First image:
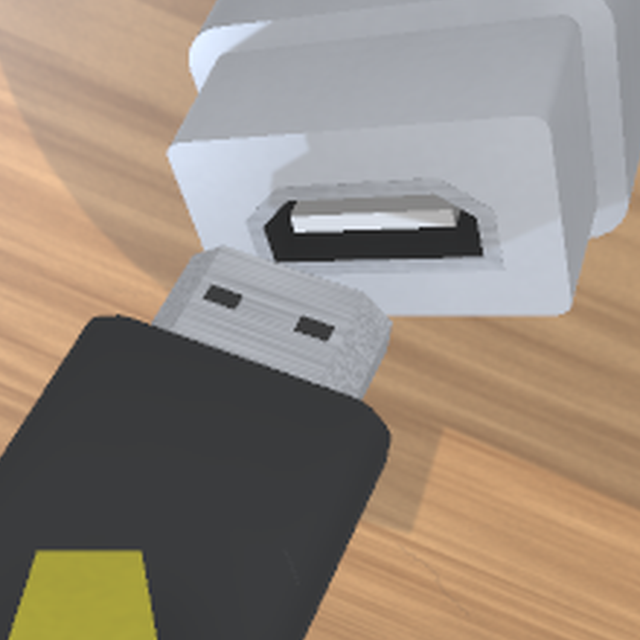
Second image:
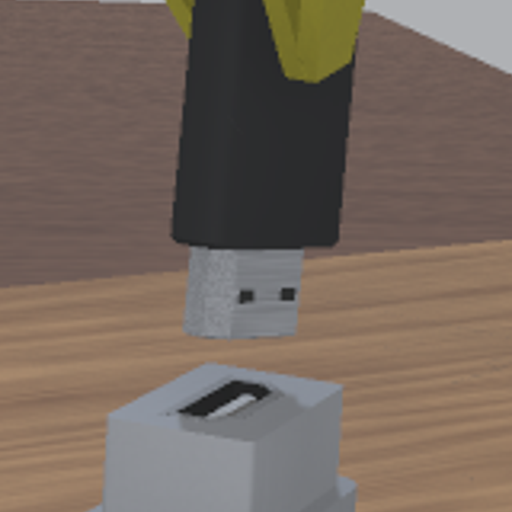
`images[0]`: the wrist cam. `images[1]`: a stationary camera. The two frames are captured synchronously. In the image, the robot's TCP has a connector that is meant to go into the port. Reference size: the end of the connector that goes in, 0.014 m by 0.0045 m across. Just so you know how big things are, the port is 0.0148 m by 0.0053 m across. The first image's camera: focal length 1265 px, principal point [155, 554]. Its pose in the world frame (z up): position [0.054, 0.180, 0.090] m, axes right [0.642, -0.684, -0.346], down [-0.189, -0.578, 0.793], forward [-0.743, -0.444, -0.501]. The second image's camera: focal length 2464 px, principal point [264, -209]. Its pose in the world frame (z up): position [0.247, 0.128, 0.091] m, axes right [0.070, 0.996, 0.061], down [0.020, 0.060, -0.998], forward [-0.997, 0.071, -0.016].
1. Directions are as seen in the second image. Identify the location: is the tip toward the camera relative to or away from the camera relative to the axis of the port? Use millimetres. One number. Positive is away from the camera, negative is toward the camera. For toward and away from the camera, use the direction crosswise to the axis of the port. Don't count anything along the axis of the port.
3.3
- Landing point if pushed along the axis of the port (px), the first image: [316, 231]
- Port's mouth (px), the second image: [229, 400]
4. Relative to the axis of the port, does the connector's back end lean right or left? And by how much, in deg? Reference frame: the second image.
Right, 2°
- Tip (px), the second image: [246, 334]
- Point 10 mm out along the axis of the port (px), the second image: [235, 299]
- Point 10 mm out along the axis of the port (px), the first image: [325, 335]
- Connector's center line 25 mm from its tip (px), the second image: [270, 85]
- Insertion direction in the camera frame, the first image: [0.35, -0.79, 0.50]
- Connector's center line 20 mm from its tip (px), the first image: [160, 526]
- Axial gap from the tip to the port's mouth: 5.8 mm
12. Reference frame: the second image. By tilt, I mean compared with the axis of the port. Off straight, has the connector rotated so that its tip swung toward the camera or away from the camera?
Toward the camera
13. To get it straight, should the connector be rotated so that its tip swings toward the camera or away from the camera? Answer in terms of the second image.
Away from the camera
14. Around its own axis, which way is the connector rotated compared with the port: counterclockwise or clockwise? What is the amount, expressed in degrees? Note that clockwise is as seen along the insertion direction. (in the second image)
Clockwise, 21°
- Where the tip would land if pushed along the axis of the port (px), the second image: [243, 392]
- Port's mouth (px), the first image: [367, 229]
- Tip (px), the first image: [291, 290]
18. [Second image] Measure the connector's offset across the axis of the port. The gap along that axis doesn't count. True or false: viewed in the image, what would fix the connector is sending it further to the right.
False
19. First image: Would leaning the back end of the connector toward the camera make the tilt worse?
No
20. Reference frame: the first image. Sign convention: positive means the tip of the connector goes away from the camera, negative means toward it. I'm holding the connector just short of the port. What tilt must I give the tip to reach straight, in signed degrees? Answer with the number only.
3
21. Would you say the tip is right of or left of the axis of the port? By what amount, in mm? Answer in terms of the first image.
Left, 3.1 mm
